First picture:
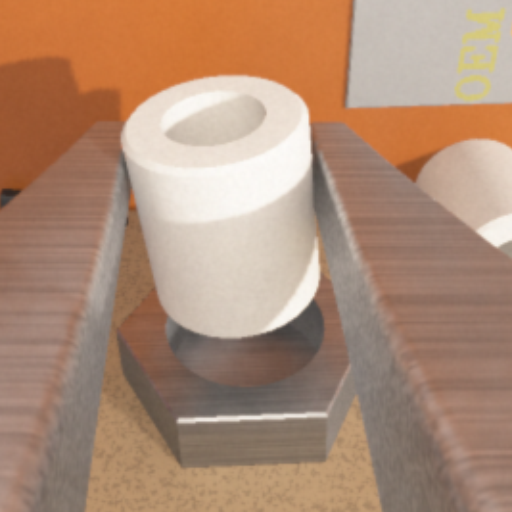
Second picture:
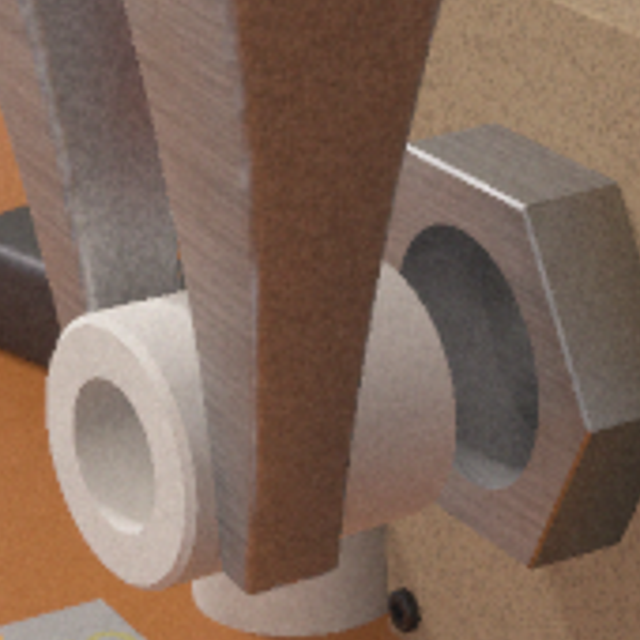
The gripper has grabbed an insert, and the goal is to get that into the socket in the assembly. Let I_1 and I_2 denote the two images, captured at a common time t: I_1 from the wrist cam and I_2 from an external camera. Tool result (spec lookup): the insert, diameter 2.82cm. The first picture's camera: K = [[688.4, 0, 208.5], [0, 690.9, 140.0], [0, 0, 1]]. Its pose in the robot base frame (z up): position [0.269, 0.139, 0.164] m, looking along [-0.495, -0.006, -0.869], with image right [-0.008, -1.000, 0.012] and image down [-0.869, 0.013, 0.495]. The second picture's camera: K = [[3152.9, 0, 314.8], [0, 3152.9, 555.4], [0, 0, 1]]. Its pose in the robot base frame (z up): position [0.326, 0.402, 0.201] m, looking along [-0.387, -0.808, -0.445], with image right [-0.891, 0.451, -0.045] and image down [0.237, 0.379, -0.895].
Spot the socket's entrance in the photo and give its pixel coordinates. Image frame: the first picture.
[244, 322]

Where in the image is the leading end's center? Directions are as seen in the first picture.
[237, 274]

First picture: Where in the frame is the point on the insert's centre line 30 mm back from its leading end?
[214, 126]

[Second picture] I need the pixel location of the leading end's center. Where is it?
[375, 384]

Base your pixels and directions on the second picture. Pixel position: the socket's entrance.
[465, 357]

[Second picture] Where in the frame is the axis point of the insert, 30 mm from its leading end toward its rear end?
[128, 451]

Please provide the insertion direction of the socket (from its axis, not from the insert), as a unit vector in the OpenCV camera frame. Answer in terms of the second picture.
[0.87, -0.25, 0.42]

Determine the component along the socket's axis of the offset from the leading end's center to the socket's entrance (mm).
11.5 mm

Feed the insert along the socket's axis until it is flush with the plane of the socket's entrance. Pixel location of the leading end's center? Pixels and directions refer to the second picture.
[470, 359]

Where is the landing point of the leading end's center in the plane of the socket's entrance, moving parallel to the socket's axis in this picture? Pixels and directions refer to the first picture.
[239, 323]

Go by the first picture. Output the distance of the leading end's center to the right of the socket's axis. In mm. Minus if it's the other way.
-1.0

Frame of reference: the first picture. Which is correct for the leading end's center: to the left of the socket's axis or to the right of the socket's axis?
left

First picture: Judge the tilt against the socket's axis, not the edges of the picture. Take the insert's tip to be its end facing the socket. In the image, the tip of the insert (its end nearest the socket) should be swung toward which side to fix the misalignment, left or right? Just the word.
left

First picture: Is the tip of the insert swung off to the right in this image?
Yes.

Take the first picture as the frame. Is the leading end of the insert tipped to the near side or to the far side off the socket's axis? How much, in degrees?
far side, 2°

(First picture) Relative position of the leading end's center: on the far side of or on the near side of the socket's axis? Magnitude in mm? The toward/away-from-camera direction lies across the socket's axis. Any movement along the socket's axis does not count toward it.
near side, 0.2 mm
